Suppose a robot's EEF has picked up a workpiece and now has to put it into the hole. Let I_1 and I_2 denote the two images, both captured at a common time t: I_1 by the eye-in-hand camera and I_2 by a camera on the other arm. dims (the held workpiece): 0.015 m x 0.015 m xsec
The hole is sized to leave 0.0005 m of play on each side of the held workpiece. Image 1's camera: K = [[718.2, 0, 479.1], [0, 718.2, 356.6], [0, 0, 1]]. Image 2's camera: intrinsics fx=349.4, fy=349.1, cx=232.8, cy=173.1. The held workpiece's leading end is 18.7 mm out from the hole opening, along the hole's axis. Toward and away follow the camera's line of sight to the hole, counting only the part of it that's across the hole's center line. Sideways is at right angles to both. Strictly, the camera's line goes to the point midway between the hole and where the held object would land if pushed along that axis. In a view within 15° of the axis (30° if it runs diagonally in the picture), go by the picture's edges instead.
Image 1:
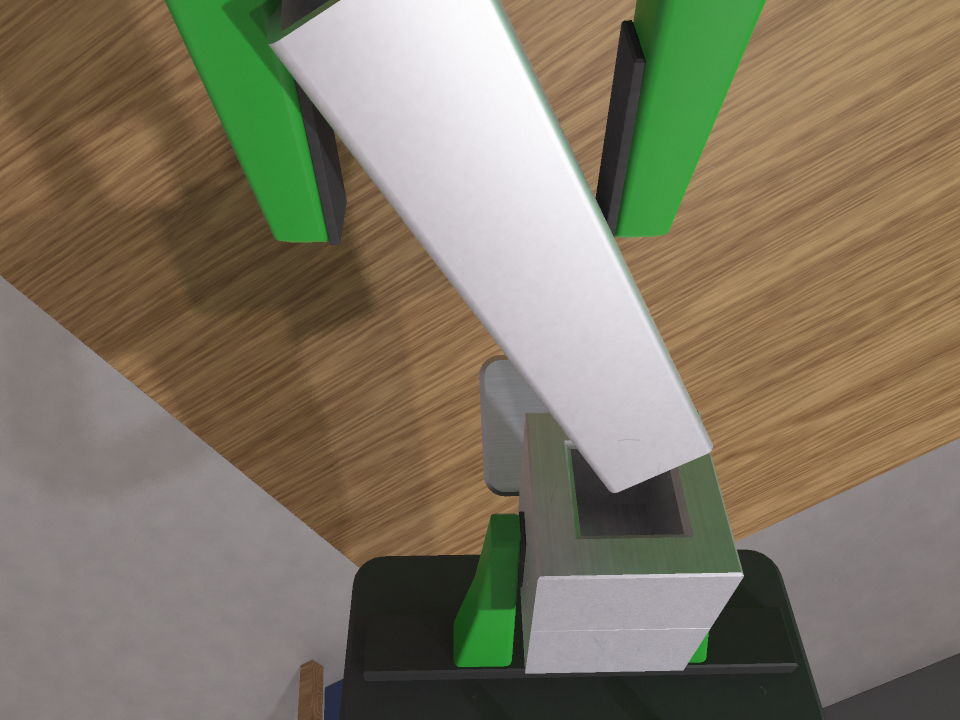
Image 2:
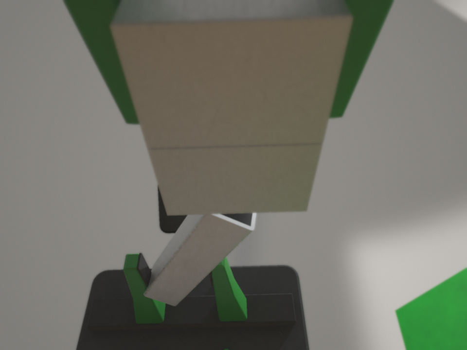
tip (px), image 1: [643, 429]
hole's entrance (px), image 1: [625, 486]
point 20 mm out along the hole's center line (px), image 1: [647, 412]
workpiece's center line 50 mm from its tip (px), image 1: [481, 161]
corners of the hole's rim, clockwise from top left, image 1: [571, 445], [666, 443], [685, 530], [581, 532]
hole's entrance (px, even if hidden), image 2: [235, 163]
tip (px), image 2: [234, 201]
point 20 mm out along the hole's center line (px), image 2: [236, 209]
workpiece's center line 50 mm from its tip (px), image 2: [179, 266]
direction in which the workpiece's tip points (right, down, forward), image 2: [0.43, -0.57, -0.70]
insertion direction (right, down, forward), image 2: [-0.02, -0.65, -0.76]
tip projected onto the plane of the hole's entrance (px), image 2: [232, 157]
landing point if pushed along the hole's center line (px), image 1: [623, 497]
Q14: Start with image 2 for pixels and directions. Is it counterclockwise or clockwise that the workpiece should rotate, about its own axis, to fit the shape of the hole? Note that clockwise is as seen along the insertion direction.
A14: clockwise
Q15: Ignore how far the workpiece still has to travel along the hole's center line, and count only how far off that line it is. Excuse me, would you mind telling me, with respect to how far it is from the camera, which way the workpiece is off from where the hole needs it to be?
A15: Too far from the camera
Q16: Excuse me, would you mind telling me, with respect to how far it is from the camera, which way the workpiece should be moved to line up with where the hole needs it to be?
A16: Nearer the camera
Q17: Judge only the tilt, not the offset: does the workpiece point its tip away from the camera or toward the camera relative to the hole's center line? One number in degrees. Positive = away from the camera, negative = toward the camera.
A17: -2.0
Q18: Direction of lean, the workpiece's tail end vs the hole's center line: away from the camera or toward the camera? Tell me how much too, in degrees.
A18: away, 2.0 deg
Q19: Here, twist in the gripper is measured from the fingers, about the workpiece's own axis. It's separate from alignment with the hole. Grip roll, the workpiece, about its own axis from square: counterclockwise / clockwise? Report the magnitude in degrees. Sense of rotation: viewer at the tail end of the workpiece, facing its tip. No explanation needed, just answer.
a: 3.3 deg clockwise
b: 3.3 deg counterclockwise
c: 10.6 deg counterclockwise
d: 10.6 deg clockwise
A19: c
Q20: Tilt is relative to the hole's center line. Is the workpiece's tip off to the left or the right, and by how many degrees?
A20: The right, 26.6°
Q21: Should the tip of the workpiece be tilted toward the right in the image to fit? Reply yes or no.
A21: no
